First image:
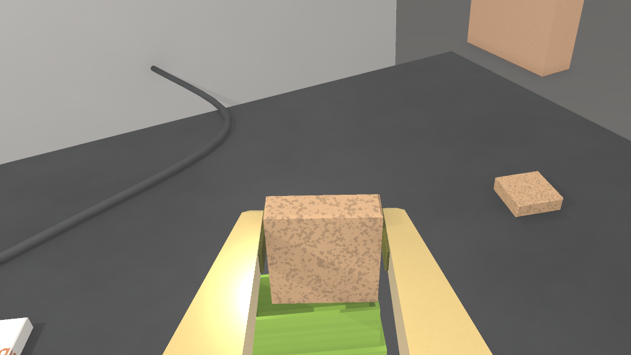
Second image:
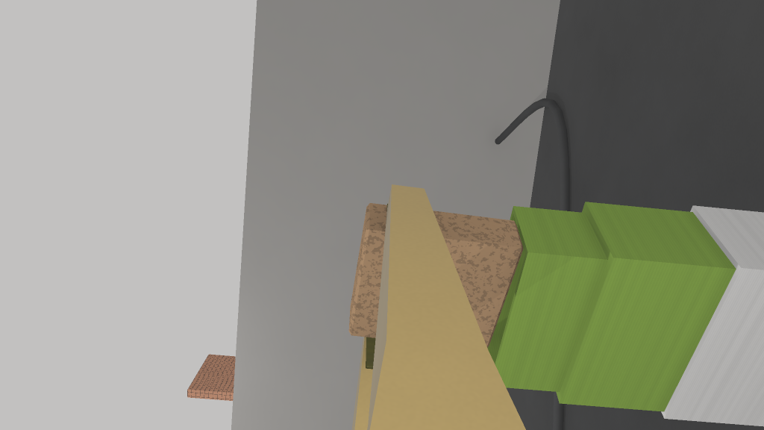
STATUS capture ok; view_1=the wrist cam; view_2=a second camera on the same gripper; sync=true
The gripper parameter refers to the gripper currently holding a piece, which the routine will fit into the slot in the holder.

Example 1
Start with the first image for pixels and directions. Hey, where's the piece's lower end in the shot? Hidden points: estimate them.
(324, 291)

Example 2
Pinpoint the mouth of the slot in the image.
(310, 291)

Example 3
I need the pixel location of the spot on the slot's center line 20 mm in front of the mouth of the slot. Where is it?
(306, 245)

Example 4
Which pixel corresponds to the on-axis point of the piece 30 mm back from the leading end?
(323, 220)

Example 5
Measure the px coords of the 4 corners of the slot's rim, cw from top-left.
(251, 278), (368, 268), (375, 306), (248, 317)

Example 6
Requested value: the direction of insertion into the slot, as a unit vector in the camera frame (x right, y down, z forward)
[0.06, 0.82, 0.57]

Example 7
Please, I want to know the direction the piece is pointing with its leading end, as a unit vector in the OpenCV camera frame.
[0.02, 0.81, 0.58]

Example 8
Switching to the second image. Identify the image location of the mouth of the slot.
(501, 297)

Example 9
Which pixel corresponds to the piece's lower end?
(502, 287)

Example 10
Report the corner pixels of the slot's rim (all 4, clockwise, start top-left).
(513, 213), (525, 253), (490, 379), (482, 333)

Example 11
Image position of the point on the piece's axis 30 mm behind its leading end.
(381, 273)

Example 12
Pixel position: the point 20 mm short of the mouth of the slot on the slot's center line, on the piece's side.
(422, 291)

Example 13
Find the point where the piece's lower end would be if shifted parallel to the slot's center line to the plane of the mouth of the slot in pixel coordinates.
(506, 287)

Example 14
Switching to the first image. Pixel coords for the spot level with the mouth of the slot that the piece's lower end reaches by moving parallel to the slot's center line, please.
(324, 294)

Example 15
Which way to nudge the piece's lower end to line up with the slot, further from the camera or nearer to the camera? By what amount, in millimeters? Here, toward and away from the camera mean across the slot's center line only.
further, 1.5 mm

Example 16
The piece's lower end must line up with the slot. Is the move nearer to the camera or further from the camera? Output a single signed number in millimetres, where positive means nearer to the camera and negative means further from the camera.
-1.5

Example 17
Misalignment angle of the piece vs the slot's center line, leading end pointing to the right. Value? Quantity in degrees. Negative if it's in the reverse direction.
-2.6

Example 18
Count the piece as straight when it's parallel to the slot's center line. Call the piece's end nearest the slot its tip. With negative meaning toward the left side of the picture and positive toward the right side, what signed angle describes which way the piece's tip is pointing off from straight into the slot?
-2.6°

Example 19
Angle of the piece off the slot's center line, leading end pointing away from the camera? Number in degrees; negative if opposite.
+1.2

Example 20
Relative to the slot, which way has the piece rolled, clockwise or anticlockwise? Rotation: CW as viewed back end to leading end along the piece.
clockwise
